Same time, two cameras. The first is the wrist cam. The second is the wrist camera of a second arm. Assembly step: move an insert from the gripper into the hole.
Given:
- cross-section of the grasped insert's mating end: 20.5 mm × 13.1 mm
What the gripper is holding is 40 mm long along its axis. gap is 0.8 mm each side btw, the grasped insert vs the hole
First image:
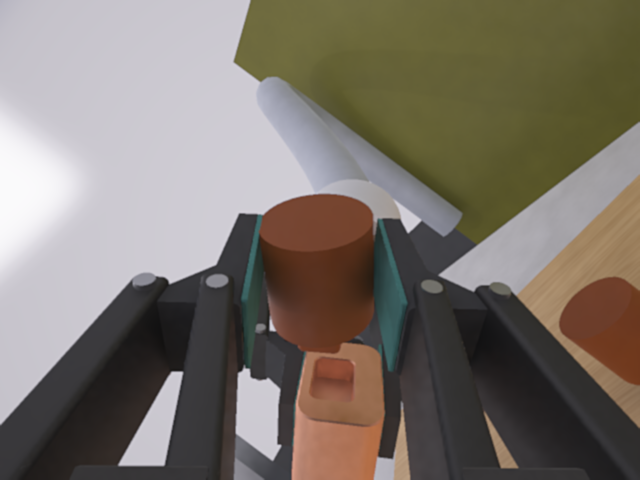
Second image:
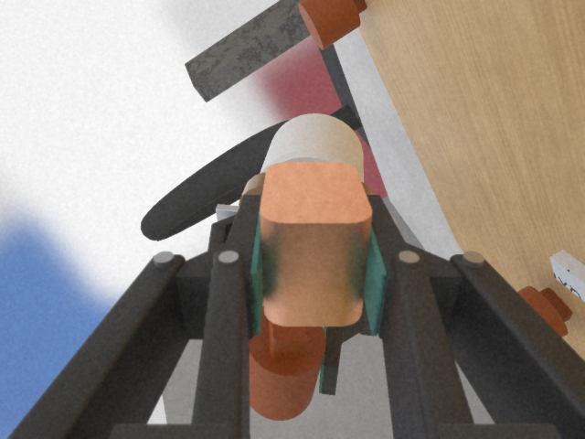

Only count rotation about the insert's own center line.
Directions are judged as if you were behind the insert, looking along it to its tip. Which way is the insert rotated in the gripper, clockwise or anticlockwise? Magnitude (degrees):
12° clockwise

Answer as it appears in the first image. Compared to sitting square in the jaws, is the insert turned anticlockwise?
no

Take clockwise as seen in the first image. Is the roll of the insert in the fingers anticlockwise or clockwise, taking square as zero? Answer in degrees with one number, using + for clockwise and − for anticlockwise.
+12

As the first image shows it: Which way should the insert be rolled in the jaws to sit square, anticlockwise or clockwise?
anticlockwise
